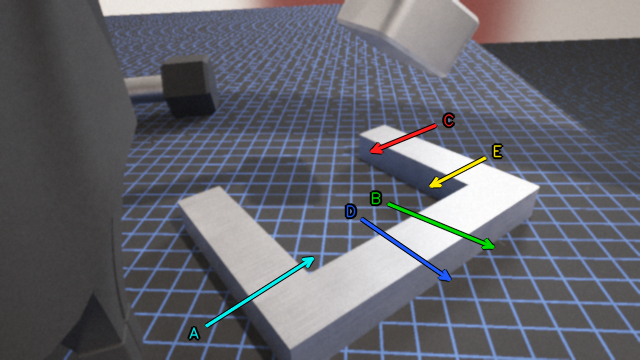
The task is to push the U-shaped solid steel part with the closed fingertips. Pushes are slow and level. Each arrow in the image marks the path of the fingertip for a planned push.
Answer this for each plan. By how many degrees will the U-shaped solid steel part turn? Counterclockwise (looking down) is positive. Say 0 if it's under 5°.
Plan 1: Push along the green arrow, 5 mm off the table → -16
